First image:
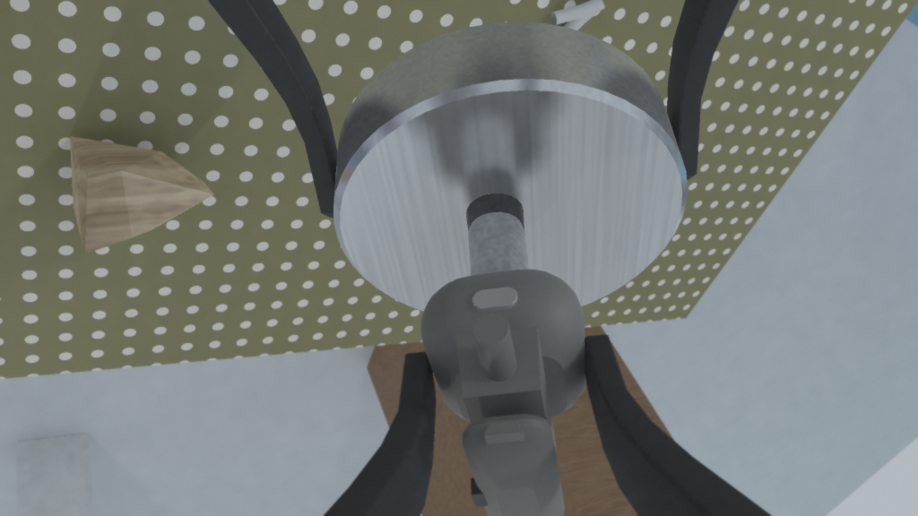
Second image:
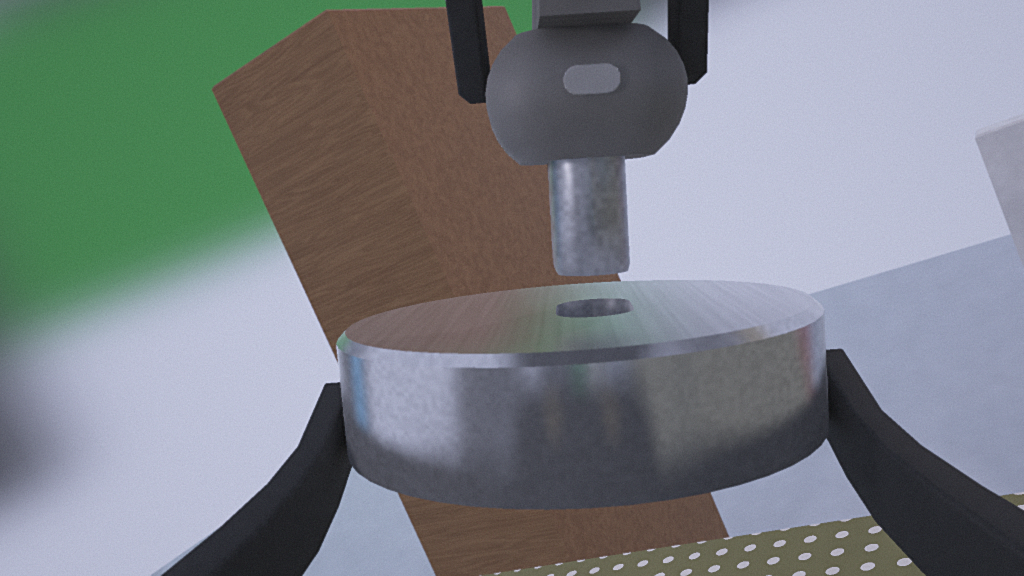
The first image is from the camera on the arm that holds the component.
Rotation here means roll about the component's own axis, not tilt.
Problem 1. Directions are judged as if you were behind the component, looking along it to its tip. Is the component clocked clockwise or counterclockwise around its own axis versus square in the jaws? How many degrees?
4 degrees counterclockwise
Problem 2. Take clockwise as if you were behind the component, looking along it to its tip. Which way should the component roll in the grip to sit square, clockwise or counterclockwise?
clockwise
